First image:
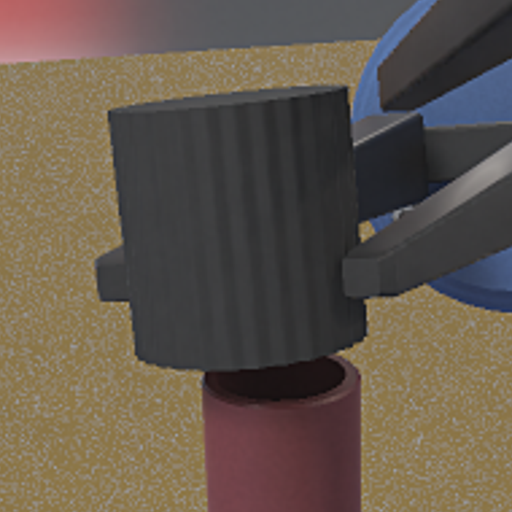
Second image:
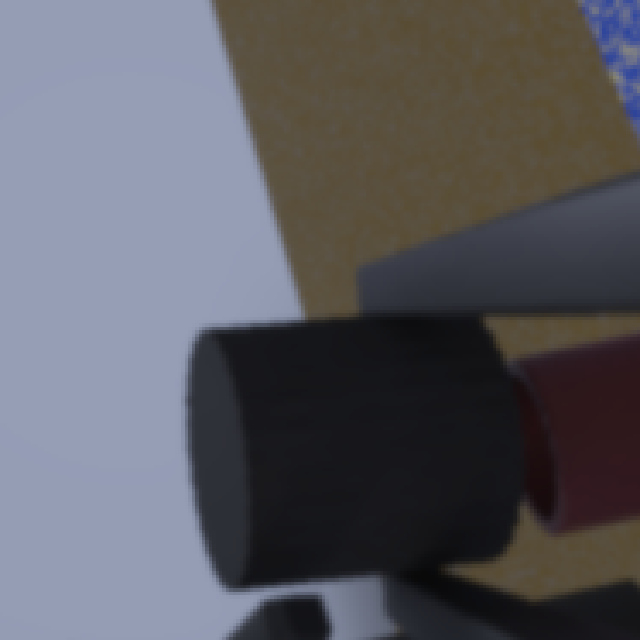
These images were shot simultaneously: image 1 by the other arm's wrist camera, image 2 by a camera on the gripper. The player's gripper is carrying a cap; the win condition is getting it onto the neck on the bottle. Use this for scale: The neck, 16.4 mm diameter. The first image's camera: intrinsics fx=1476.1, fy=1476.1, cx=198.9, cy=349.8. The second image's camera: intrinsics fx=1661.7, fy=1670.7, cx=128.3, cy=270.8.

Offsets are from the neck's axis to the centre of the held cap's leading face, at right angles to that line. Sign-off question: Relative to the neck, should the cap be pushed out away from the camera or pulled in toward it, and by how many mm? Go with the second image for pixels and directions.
In toward the camera, 2 mm
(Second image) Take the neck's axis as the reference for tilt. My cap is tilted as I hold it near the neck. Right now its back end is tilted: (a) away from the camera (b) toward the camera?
b
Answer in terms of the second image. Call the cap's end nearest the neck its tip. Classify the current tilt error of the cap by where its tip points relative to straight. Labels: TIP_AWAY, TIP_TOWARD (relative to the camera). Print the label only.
TIP_AWAY
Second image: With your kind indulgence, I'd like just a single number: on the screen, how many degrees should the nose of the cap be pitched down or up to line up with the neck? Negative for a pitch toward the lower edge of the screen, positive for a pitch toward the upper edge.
+6°
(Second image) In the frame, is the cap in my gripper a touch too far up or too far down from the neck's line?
up
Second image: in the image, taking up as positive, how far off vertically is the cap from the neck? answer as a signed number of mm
+2 mm
